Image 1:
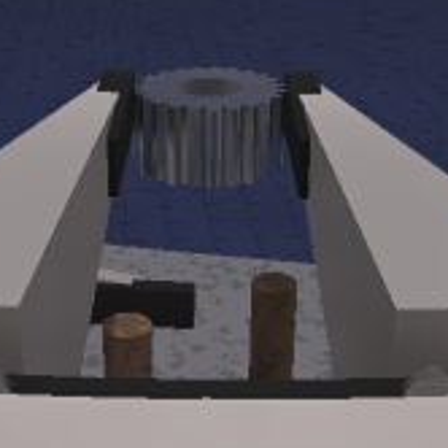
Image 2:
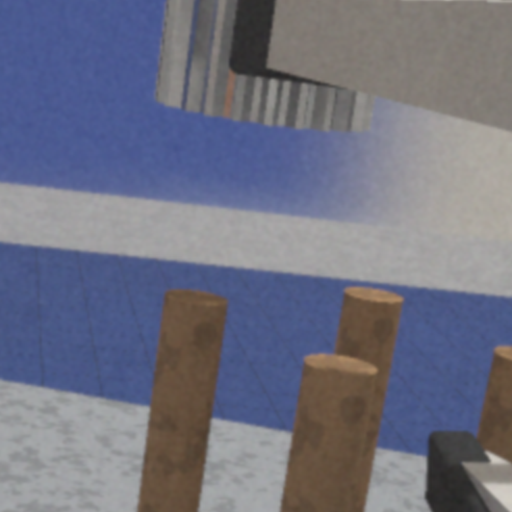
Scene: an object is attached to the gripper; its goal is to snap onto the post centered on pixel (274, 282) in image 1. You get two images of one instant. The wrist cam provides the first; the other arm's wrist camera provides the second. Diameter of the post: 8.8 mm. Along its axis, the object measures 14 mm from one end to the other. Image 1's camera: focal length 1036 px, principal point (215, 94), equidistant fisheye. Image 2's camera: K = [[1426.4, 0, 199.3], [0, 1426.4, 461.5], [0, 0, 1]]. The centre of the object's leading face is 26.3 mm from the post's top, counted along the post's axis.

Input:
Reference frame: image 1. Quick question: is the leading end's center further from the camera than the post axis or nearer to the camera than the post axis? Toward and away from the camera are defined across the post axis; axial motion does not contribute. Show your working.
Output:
Image 1: leading end at (209, 160), post at (274, 282)
Image 2: leading end at (262, 113), post at (196, 297)
Let g be the gap along the axis, d the offset away from image 1's camera, and s the offset to the right in image 1
s ≈ -12.4 mm
In image 1 it looks 21.0 mm out along the axis: 0.89 g + 0.46 d + 0.02 s = 21.0
In image 2 it looks 5.0 mm across the axis (right is positive): -1.0 d - 0.01 s = 5.0
Solving: g = 26.4 mm, d = -4.9 mm
So: Nearer
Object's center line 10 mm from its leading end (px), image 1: (209, 106)
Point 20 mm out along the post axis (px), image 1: (277, 185)
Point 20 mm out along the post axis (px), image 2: (216, 148)
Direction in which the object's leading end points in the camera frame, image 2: [-0.13, 0.94, 0.32]
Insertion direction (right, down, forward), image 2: [-0.13, 0.94, 0.32]
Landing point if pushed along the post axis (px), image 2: (232, 323)
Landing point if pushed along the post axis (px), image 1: (208, 293)
